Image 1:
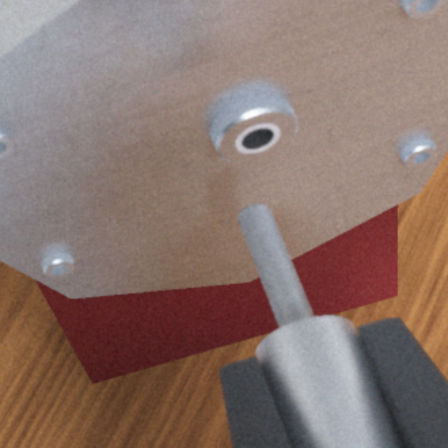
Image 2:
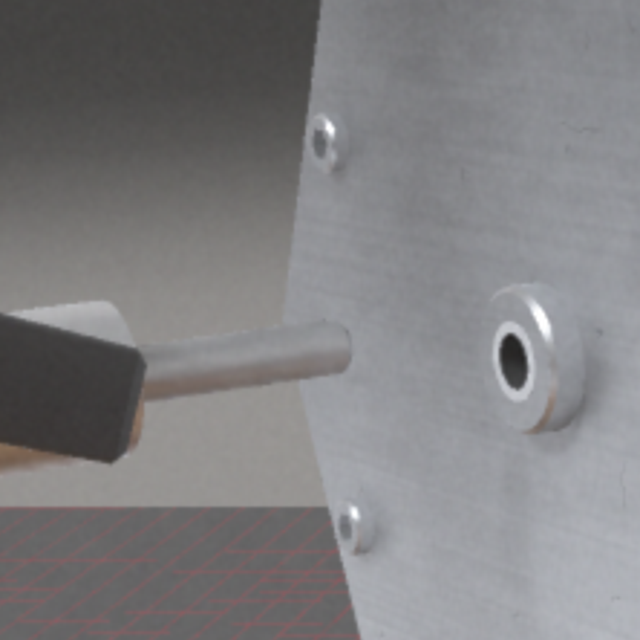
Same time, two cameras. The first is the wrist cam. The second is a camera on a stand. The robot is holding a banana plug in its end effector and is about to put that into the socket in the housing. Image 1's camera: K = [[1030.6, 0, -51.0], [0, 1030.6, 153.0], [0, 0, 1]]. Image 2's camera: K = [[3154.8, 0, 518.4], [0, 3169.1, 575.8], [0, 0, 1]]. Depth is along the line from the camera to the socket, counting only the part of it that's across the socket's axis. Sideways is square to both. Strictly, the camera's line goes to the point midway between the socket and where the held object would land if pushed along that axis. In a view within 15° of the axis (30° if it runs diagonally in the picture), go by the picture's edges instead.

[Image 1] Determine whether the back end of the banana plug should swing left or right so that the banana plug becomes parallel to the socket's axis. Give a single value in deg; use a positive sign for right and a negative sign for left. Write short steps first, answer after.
Tip at [252, 210]
20 mm back along its center line: [311, 358]
If it were straight, that would be at [313, 357]
The difference has a component of 1.8 px left
At about 9.53 px/mm, that's 1.8 / 9.53 = 0.2 mm
Its back end leans asin(0.2 / 20) = 1° that way, so its tip points right
Final answer: +1
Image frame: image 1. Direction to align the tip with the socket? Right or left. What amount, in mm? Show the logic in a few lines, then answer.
Tip at [252, 210], socket at [257, 138]
Gap along the axis ≈ 11.5 mm
Pushed straight in, it lands at [222, 139]
Its miss has a component of 32.3 px left
Scale that way ≈ 8.07 px/mm
Offset = 32.3 / 8.07 = 4.0 mm
Final answer: right, 4.0 mm
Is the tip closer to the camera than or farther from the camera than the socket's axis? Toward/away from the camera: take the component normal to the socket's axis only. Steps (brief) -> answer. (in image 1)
Image 1: tip at [252, 210], socket at [257, 138]
Image 2: tip at [344, 344], socket at [514, 361]
Let g be the gap along the axis, d the offset away from image 1's camera, and s the offset to the right in image 1
s ≈ -4.0 mm
In image 1 it looks 7.8 mm out along the axis: 0.82 g + 0.58 d + 0.01 s = 7.8
In image 2 it looks -3.1 mm across the axis (down is positive): 1.0 d + 0.08 s = -3.1
Solving: g = 11.5 mm, d = -2.8 mm
Final answer: closer
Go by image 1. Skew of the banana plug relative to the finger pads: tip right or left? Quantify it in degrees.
0°
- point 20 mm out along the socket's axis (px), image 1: [314, 267]
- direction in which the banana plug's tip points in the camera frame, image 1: [-0.13, -0.76, 0.63]
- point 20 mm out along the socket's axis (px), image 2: [266, 400]
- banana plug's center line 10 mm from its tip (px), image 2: [217, 363]
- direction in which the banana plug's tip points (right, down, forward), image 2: [0.86, -0.17, 0.48]
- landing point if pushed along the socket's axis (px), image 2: [482, 324]
